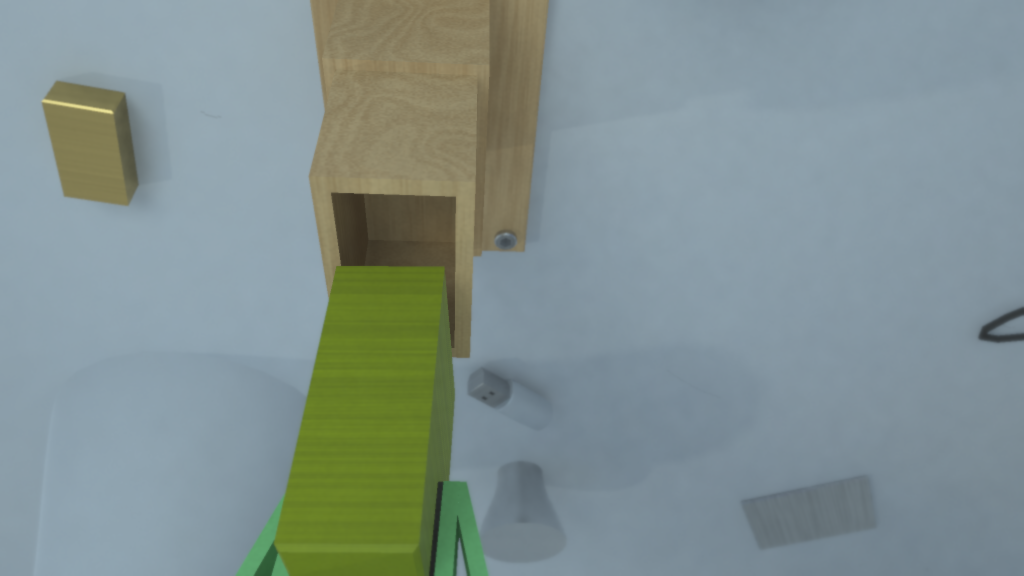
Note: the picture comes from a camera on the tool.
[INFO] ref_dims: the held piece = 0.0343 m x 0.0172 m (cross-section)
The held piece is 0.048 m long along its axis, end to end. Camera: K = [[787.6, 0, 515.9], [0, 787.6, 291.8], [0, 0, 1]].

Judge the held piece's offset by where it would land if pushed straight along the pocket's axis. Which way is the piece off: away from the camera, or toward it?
away

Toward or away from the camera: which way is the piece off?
Away from the camera

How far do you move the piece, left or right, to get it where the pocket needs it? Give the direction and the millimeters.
1.4 mm left

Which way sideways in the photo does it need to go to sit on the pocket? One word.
left

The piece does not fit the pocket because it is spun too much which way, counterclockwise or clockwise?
counterclockwise

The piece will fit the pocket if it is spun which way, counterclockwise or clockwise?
clockwise
